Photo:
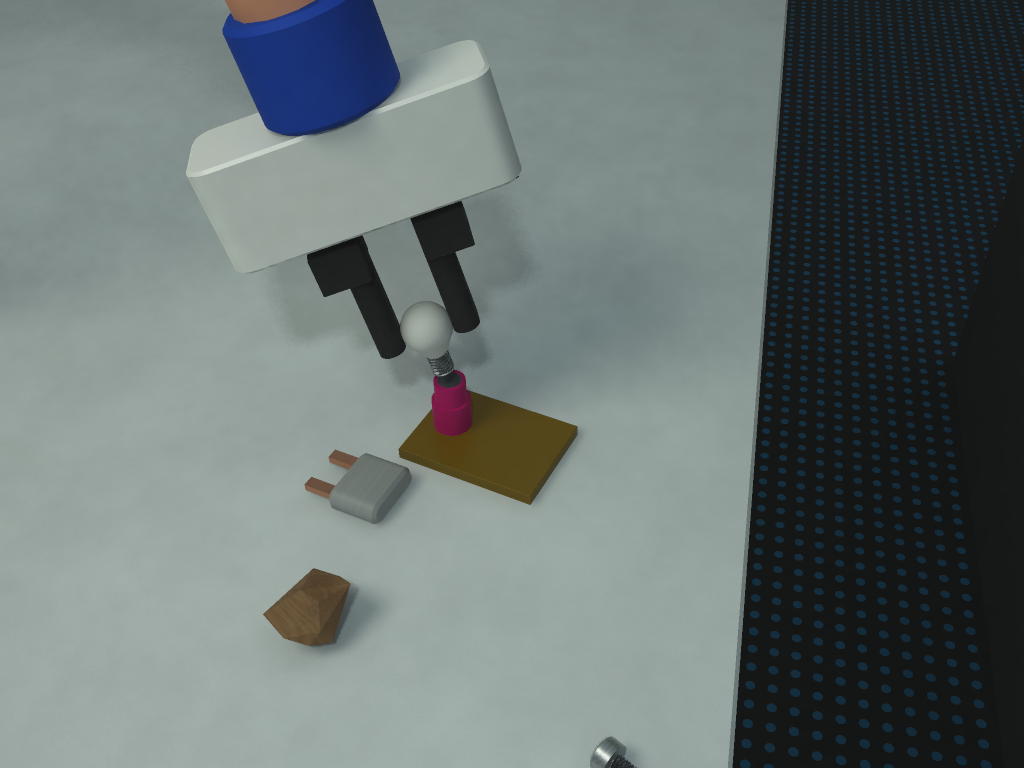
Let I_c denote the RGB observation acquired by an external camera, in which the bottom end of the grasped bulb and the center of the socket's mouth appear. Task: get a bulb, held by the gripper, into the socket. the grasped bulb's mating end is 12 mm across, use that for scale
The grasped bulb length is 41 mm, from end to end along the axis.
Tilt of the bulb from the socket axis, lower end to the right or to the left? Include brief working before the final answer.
Lower end at (444, 369)
30 mm back along its center line: (424, 323)
If it were straight, that would be at (439, 324)
The difference has a component of 15.1 px to the left
At about 2.01 px/mm, that's 15.1 / 2.01 = 7.5 mm
Its top leans asin(7.5 / 30) = 14° that way, so its lower end points to the right
Final answer: right

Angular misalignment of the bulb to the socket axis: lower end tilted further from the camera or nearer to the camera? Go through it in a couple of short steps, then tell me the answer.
If it were straight, the bulb would be seen about 50° from end-on
It's seen about 57° from end-on
Its top leans 57 - 50 = 7° further from the camera, so its lower end points nearer to the camera
Final answer: nearer

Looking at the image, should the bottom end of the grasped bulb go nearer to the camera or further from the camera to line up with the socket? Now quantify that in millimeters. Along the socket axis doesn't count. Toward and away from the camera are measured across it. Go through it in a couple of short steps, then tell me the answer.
Lower end at (444, 369), socket at (449, 379)
Gap along the axis ≈ 10.5 mm
Pushed straight in, it lands at (445, 385)
Its miss has a component of 4.8 px nearer to the camera
Scale that way ≈ 1.25 px/mm
Offset = 4.8 / 1.25 = 3.8 mm
Final answer: 3.8 mm further

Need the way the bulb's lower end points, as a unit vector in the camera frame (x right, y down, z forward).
[0.29, 0.77, 0.57]

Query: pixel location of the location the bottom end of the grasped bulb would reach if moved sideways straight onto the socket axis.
(448, 364)
